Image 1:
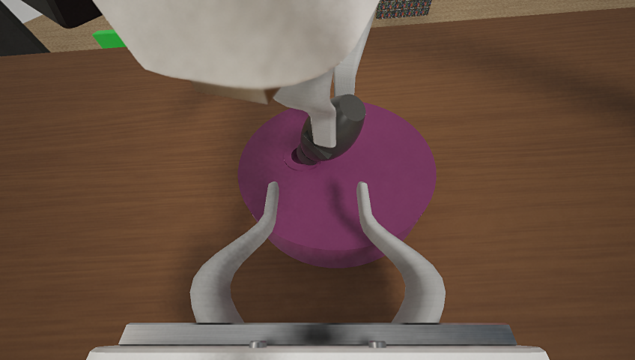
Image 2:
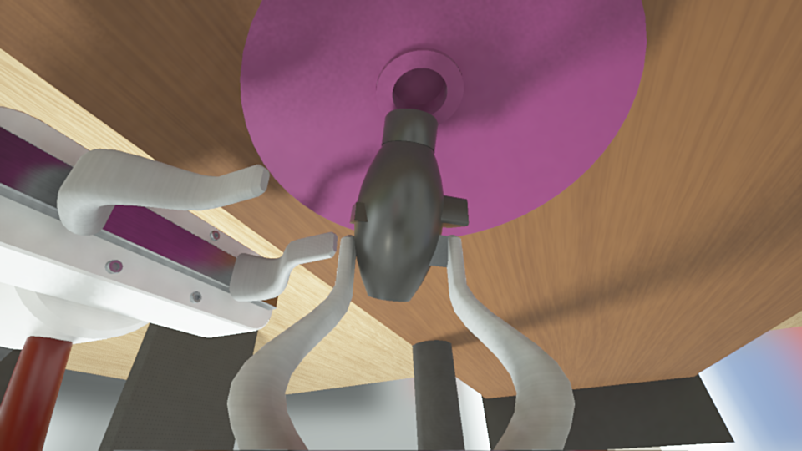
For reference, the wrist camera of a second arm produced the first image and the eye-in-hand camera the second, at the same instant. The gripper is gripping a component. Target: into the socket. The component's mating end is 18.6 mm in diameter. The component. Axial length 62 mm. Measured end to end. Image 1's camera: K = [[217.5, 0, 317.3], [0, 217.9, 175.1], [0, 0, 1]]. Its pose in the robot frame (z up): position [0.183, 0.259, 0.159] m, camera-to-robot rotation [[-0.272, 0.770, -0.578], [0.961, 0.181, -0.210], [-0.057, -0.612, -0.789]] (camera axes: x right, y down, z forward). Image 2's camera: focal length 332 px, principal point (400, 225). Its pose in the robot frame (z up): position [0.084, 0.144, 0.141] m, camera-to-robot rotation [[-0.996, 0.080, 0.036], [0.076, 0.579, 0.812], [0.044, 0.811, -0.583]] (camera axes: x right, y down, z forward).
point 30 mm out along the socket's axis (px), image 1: (298, 123)
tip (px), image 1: (308, 153)
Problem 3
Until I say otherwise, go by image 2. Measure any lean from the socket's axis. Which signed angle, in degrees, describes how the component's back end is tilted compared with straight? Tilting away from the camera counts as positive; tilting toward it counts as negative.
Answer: +30°
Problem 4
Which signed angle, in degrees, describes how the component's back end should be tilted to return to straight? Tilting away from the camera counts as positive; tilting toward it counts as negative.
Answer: -30°
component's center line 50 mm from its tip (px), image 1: (341, 119)
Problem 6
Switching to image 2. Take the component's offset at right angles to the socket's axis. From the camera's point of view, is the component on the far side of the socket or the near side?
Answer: The far side
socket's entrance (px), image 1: (303, 154)
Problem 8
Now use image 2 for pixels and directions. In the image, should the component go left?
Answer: No
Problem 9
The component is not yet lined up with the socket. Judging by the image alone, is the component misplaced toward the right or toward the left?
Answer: Toward the left
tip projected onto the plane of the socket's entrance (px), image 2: (410, 109)
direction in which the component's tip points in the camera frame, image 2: [0.13, -0.99, 0.07]
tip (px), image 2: (411, 119)
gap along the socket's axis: 5.9 mm
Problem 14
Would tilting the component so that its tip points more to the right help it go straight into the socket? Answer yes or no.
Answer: no
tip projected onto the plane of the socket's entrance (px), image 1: (309, 159)
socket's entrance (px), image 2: (419, 94)
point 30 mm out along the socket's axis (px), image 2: (427, 154)
